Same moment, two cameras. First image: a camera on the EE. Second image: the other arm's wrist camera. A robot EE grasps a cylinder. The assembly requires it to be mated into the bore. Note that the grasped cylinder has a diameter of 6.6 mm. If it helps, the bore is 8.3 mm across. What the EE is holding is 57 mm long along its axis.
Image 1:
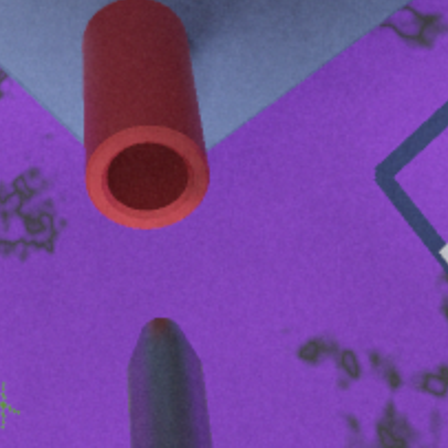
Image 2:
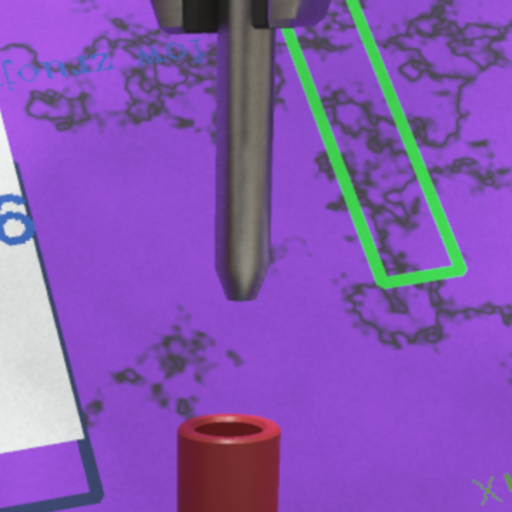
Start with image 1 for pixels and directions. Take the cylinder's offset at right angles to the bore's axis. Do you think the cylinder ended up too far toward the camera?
No

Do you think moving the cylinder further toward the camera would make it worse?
No
